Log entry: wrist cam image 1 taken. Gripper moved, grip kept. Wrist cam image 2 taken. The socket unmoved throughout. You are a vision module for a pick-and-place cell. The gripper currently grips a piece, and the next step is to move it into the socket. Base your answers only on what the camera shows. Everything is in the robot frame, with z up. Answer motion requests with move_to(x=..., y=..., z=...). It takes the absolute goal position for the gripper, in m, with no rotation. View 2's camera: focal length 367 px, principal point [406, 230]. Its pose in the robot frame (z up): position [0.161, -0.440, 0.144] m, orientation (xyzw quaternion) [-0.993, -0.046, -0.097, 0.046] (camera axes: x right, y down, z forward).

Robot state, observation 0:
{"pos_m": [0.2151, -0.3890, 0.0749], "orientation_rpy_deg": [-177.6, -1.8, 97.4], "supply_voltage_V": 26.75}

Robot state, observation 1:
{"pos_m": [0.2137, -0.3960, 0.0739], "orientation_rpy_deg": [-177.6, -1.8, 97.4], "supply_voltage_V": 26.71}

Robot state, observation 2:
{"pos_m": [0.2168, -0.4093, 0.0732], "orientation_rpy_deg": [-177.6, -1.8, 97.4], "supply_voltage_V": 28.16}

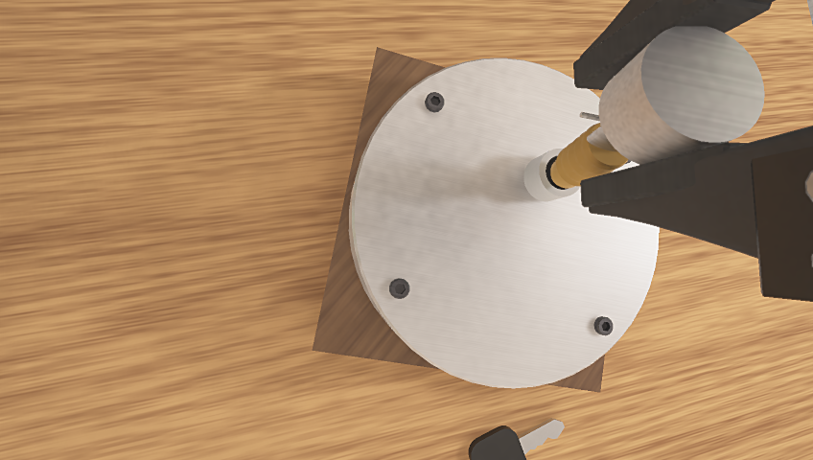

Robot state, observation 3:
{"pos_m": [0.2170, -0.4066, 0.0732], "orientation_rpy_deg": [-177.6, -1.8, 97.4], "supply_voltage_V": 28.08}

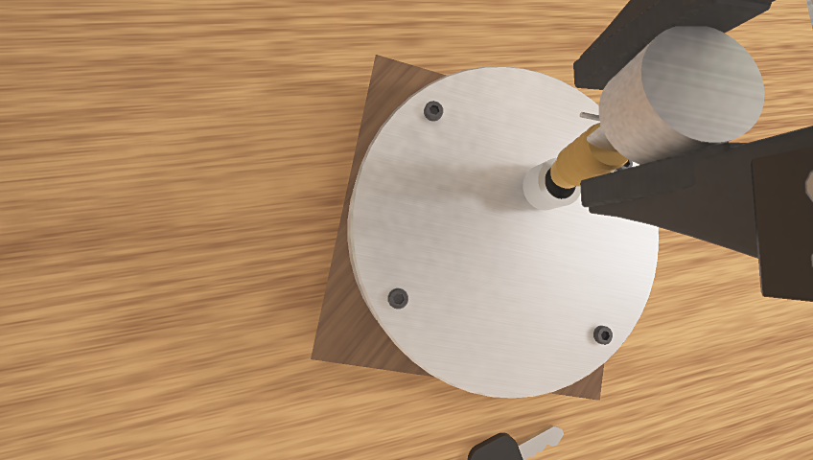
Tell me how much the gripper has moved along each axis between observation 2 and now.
[0.0002, 0.0027, 0.0000]
